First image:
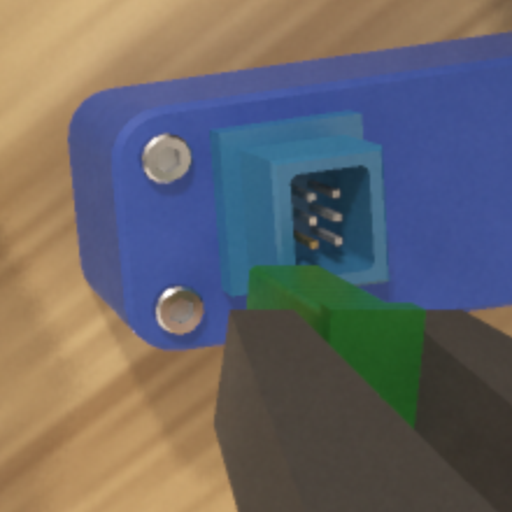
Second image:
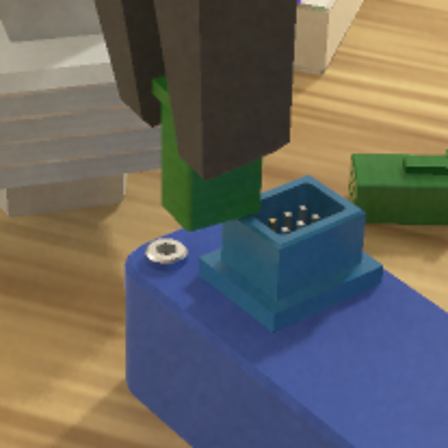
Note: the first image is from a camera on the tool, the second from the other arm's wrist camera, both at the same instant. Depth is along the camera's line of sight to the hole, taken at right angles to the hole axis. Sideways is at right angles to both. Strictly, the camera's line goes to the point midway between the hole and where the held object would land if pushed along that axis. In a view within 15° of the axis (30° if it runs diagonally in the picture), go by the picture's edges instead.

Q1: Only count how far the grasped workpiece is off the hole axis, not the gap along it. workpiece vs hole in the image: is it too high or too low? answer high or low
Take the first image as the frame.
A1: low
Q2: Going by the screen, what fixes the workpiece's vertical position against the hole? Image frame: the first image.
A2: Bring it higher
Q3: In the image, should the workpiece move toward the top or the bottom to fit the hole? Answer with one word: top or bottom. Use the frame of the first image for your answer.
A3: top
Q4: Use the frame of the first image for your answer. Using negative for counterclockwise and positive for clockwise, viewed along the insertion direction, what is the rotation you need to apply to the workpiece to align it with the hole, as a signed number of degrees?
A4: -8°
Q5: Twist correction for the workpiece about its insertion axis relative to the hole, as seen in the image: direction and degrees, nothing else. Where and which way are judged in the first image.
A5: counterclockwise 8°
